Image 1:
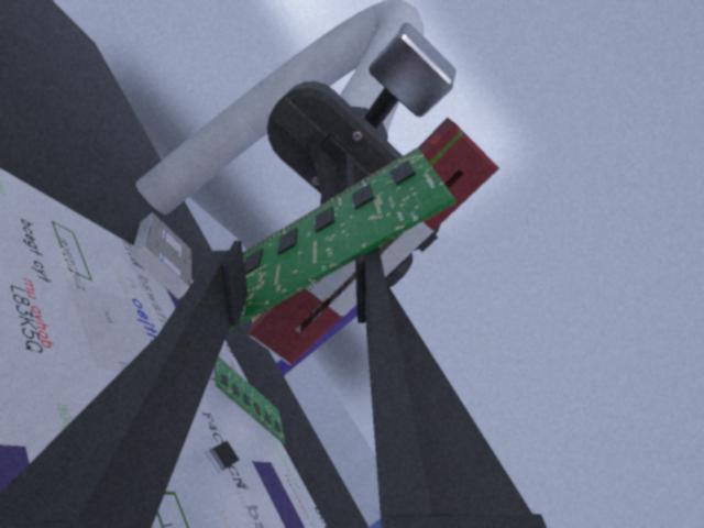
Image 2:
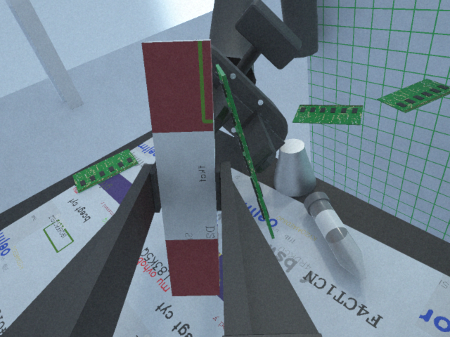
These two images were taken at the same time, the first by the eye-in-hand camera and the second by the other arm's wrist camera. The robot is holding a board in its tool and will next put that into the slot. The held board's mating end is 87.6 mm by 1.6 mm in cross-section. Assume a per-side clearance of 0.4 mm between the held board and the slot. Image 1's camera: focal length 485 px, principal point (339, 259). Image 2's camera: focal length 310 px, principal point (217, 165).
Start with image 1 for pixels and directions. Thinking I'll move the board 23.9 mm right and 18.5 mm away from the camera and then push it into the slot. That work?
Not yet. Tilt the board's back end 2 degrees left and 2 degrees toward the camera, pivoting on its leading end. Twist it 16 degrees counterclockwise, as seen from its back end. Then make that move, and guide it straight in.
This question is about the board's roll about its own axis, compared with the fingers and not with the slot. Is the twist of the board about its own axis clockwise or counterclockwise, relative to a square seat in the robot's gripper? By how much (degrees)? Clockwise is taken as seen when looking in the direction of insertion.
30 degrees counterclockwise
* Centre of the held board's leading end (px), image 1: (307, 215)
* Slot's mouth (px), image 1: (373, 257)
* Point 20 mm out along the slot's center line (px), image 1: (377, 282)
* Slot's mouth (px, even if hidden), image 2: (186, 168)
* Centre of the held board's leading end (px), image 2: (251, 166)
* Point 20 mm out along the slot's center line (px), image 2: (189, 152)
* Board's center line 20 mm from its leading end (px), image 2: (245, 151)
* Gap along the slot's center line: 5.4 mm
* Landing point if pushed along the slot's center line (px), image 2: (252, 171)
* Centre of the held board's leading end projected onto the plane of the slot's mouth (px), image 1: (308, 210)
